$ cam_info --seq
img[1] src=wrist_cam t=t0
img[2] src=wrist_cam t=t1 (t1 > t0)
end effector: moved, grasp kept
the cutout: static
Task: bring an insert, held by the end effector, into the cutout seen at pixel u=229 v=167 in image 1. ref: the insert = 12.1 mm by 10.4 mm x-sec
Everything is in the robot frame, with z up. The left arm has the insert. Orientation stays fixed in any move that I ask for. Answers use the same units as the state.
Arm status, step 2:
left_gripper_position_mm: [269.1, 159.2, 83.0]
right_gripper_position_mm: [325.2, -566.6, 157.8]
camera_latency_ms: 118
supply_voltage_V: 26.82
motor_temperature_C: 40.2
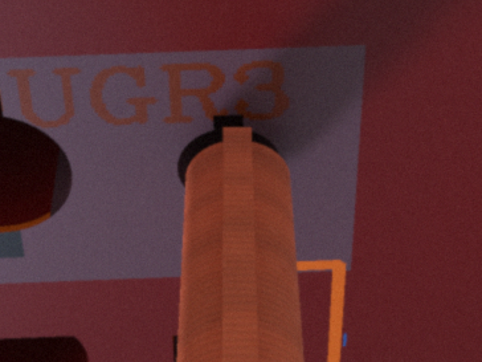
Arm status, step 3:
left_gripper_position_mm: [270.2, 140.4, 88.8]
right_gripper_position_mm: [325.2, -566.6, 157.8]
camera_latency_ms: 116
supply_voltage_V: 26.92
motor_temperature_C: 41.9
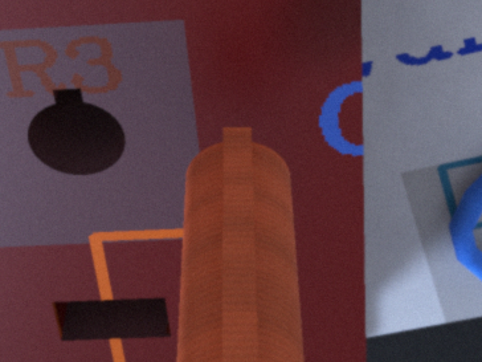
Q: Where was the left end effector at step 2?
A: [269.1, 159.2, 83.0]

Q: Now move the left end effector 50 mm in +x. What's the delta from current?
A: [50.0, 0.0, 0.0]
